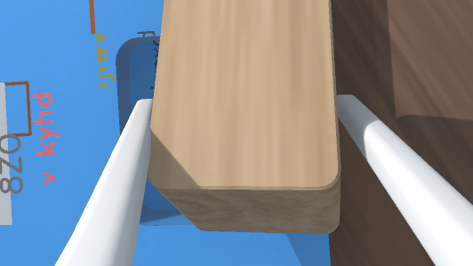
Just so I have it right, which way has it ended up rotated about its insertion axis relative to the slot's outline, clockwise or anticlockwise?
Clockwise
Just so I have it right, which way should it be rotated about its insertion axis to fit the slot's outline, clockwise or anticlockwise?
Anticlockwise
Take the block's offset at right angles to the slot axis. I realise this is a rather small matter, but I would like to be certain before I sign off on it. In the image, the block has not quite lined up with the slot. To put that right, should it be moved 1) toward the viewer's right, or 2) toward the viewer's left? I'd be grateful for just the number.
2
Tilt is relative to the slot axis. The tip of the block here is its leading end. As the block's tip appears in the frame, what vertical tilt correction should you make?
Tip tilted up
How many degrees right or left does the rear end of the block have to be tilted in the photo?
7.9° right.
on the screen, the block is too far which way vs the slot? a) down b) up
a
